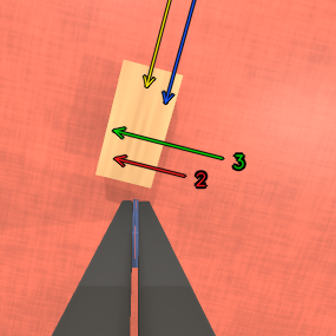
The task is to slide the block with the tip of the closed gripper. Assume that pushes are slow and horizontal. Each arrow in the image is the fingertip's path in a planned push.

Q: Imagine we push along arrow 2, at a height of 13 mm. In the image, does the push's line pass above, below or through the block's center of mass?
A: Below it

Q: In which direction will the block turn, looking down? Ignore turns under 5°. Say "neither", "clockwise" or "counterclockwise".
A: clockwise
